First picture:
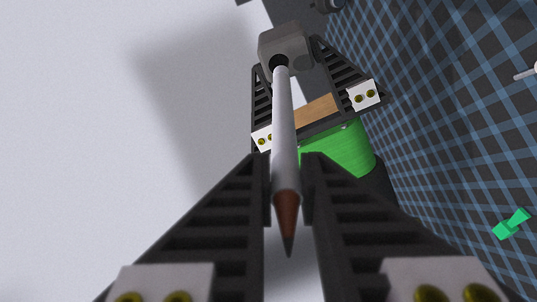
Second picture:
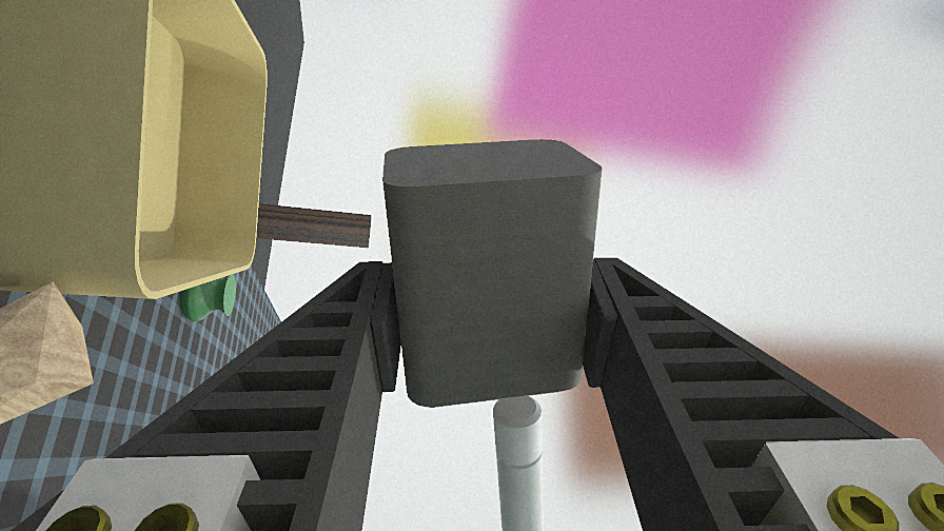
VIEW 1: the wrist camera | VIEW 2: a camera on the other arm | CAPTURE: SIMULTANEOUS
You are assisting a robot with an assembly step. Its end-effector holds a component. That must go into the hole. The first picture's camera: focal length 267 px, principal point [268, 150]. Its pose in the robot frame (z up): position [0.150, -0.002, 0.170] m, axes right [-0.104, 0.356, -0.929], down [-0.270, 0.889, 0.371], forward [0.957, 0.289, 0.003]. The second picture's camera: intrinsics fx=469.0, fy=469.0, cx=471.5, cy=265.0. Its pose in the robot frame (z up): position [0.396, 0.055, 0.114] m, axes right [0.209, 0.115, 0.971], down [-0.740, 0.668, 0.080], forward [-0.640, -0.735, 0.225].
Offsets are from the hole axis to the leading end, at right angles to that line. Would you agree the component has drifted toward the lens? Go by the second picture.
Yes
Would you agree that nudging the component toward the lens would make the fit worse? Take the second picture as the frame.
Yes
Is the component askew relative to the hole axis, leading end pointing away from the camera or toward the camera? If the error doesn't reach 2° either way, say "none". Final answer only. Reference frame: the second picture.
none
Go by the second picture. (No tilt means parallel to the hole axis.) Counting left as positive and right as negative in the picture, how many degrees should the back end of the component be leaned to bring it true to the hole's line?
3°
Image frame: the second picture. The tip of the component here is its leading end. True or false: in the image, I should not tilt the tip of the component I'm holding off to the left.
True
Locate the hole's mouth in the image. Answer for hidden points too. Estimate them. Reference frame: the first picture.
[279, 64]
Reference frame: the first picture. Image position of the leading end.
[281, 72]
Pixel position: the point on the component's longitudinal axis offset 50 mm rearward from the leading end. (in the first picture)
[282, 113]
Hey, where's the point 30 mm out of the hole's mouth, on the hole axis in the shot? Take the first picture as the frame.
[281, 81]
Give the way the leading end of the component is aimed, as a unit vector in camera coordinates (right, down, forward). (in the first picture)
[0.02, -0.61, 0.80]
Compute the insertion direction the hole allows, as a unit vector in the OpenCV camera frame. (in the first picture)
[-0.01, -0.57, 0.82]
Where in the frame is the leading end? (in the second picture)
[516, 406]
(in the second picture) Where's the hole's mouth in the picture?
[515, 366]
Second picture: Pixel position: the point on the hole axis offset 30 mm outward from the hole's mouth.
[513, 471]
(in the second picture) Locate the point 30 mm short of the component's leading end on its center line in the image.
[521, 507]
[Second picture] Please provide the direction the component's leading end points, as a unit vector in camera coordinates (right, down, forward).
[-0.08, -0.90, -0.42]
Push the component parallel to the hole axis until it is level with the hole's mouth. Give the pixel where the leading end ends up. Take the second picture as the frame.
[517, 374]
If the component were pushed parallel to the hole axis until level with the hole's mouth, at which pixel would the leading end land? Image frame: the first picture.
[280, 68]
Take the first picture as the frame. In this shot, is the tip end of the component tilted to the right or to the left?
It's tilted to the right.
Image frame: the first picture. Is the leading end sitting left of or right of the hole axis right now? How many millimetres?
right, 0.5 mm
